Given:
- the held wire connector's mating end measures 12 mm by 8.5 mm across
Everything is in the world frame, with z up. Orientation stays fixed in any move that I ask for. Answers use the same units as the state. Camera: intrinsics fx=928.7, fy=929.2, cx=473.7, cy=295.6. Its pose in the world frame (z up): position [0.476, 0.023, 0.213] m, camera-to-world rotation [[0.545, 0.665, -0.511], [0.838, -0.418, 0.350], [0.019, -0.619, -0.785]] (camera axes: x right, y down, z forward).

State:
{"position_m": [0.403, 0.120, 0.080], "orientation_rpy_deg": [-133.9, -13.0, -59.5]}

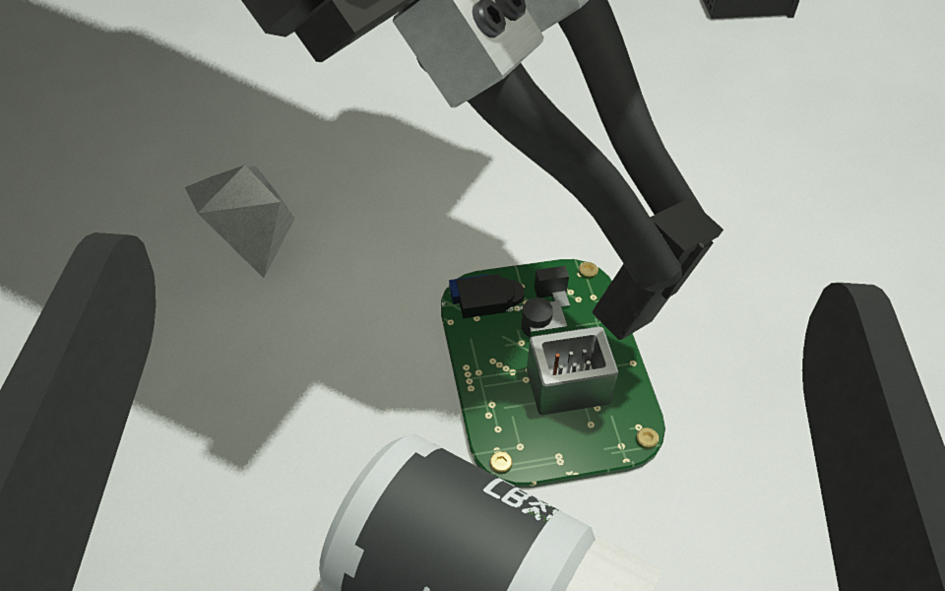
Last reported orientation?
[-133.9, -13.0, -59.5]

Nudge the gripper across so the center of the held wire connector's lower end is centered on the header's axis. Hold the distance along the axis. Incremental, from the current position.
[-0.003, -0.008, 0.000]
